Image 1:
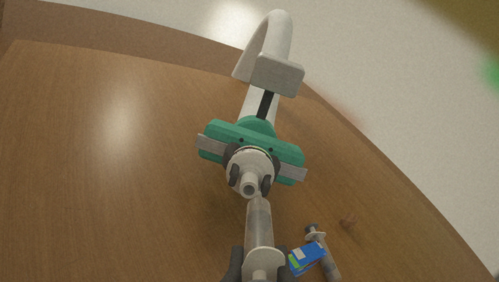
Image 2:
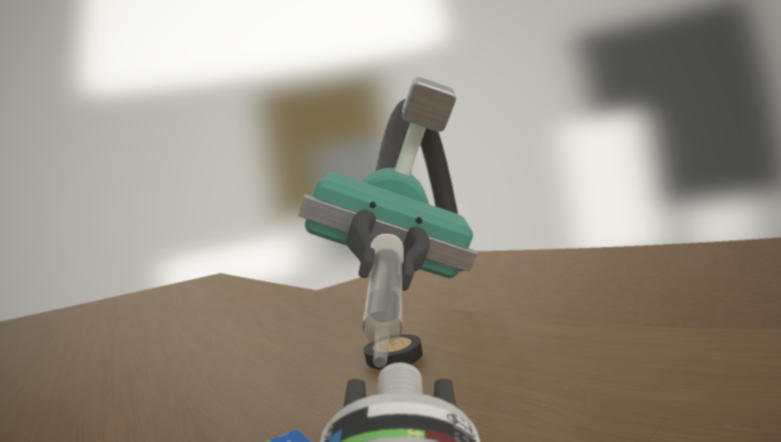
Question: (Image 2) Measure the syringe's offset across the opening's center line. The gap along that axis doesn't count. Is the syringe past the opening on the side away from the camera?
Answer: No

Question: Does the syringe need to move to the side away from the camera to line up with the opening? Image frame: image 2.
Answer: Yes

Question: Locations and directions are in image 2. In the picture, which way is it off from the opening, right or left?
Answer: left
